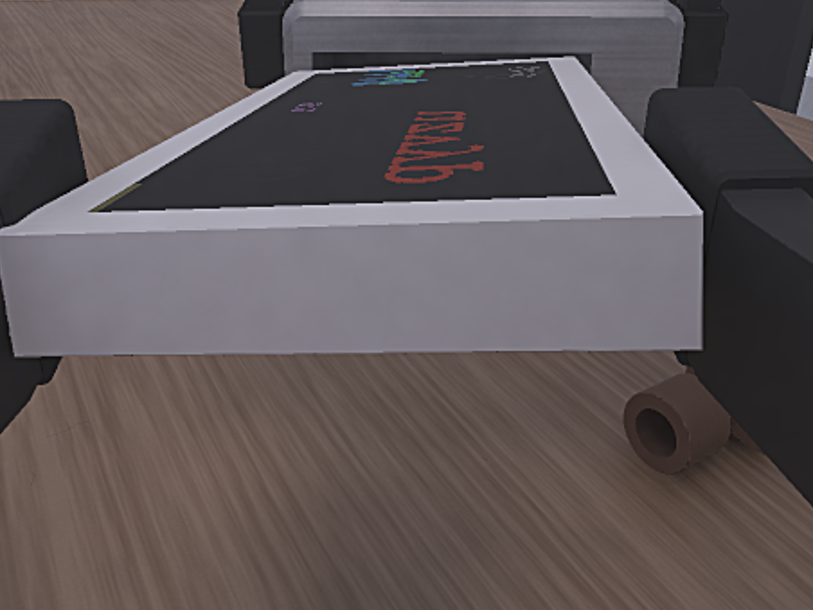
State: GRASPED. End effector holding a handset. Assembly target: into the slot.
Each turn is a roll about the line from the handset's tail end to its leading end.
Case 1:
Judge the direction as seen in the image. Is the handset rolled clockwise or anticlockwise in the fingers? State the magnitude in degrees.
anticlockwise, 3.2 degrees
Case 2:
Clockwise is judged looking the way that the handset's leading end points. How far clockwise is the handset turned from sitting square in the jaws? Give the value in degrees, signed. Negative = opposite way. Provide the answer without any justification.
-3.2
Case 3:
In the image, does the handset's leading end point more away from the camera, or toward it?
away
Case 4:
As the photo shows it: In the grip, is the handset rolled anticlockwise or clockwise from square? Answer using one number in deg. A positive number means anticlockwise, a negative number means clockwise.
3.2
